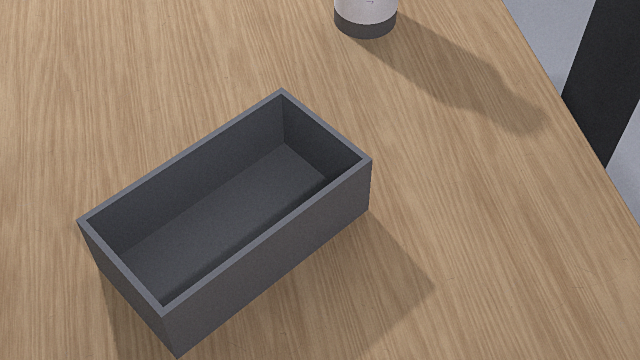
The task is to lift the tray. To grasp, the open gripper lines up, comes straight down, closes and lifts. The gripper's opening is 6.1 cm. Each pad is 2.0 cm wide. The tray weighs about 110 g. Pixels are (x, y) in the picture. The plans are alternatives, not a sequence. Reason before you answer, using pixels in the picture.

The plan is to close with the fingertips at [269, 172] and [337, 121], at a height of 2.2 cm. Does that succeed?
Way in: clear.
The fingers overlap it by 2.8 cm from their tips.
Width at the pads: 0.3 cm
Once gripped, the pads press on it head-on.
Weight: about 110 g
Center of mass: [234, 220], 7.4 cm horizontally from the middle of where it's gripped
The pads can hold that.
Answer: Yes

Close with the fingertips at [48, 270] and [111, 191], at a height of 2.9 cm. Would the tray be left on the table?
Way in: clear.
The fingers overlap it by 2.1 cm from their tips.
They only catch its edge, so the first finger pushes it aside.
Answer: Yes
